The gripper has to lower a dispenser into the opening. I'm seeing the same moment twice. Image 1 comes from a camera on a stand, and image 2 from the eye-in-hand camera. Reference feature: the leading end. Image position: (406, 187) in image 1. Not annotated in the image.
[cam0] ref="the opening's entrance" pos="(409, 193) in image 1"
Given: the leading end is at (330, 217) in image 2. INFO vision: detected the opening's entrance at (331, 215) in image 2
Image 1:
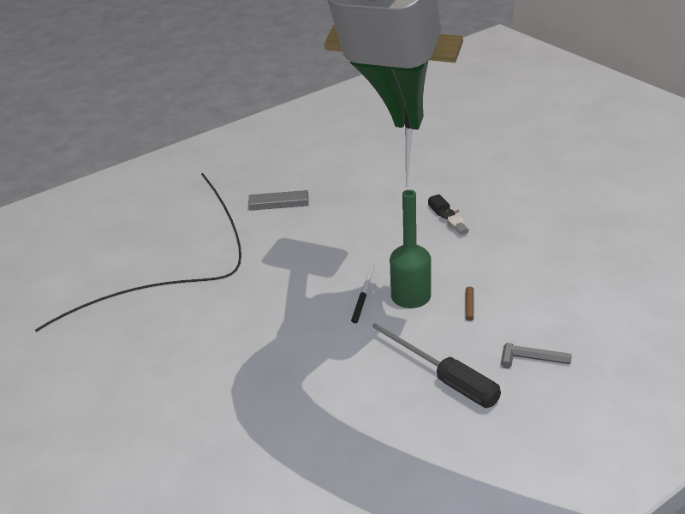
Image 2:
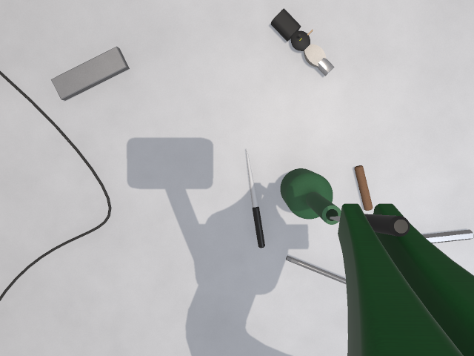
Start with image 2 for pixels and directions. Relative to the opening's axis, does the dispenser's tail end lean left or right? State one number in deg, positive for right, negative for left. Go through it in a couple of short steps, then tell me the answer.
Leading end at (330, 217)
50 mm back along its center line: (361, 221)
If it were straight, that would be at (362, 245)
The difference has a component of 1.4 px left
At about 2.56 px/mm, that's 1.4 / 2.56 = 0.5 mm
Its tail end leans asin(0.5 / 50) = 1° that way, so its leading end points right
Answer: -1
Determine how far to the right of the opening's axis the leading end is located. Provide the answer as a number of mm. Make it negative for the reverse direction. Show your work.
Leading end at (330, 217), opening at (331, 215)
Gap along the axis ≈ 5.1 mm
Pushed straight in, it lands at (328, 215)
Its miss has a component of 3.4 px left
Scale that way ≈ 1.82 px/mm
Offset = 3.4 / 1.82 = 1.9 mm
Answer: -1.9
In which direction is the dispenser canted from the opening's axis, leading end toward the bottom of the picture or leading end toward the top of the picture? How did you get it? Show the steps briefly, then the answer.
Leading end at (330, 217)
50 mm back along its center line: (361, 221)
If it were straight, that would be at (362, 245)
The difference has a component of 23.7 px toward the top of the picture
At about 2.49 px/mm, that's 23.7 / 2.49 = 9.5 mm
Its tail end leans asin(9.5 / 50) = 11° that way, so its leading end points toward the bottom of the picture
Answer: down
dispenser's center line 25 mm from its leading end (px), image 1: (407, 158)
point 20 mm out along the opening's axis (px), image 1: (408, 171)
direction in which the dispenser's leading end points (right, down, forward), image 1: [0.00, 0.89, 0.46]
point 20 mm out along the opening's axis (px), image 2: (342, 223)
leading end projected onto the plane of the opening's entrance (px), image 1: (406, 193)
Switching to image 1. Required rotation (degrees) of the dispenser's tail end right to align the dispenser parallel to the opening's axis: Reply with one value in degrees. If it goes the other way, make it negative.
-3
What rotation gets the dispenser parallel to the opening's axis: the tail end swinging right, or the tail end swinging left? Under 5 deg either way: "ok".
ok
